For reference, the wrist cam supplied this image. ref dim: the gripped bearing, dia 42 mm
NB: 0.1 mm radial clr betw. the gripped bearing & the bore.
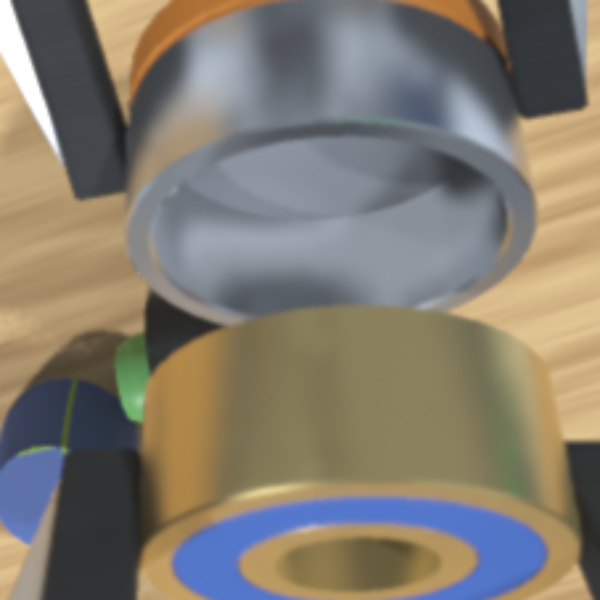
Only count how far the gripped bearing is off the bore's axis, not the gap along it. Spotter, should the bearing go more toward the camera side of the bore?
No
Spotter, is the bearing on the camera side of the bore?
Yes
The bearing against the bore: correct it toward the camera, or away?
away
